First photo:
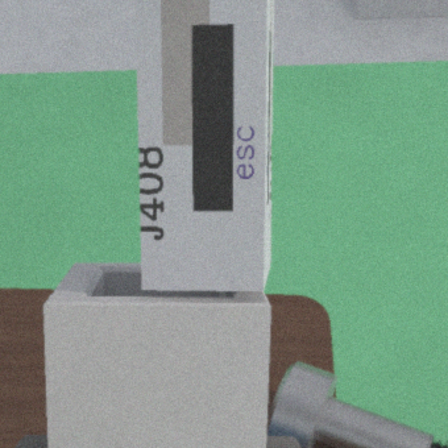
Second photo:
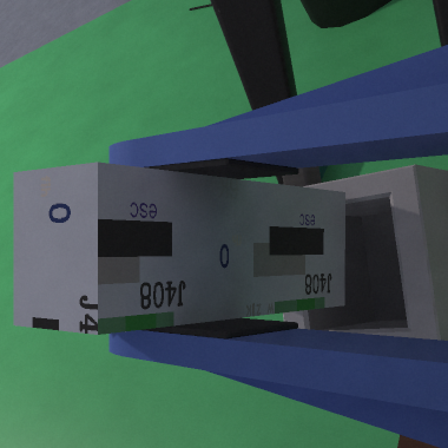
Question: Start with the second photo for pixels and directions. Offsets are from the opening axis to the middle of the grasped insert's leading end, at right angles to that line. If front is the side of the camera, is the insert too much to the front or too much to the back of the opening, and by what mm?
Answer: Too much to the back, 8.3 mm.
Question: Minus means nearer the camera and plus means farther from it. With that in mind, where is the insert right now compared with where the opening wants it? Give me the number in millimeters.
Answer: +8.3 mm
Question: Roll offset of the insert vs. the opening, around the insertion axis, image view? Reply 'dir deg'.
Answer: cw 7
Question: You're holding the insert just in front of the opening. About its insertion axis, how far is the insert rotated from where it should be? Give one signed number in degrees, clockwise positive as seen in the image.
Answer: +7°
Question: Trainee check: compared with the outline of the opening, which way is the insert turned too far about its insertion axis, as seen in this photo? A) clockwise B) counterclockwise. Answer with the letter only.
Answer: A
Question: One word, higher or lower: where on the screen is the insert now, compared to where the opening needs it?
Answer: higher
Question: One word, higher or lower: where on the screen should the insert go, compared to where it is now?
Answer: lower
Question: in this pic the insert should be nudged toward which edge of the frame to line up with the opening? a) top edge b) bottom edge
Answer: b
